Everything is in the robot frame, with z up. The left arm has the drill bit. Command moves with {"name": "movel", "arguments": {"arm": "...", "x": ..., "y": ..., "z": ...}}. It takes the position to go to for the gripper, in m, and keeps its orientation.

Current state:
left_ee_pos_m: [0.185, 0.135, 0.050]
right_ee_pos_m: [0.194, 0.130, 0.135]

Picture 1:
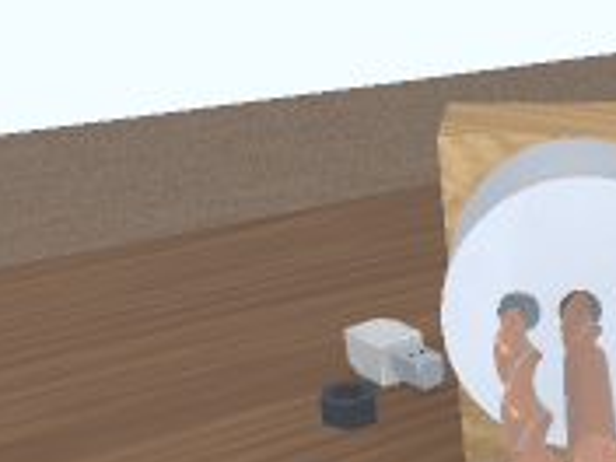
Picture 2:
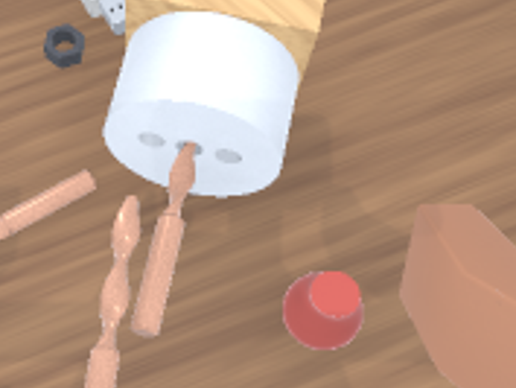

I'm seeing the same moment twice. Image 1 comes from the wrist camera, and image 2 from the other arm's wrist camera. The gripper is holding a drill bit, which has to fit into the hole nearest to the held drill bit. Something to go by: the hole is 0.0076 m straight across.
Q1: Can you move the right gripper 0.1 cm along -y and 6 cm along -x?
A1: {"name": "movel", "arguments": {"arm": "right", "x": 0.134, "y": 0.129, "z": 0.135}}
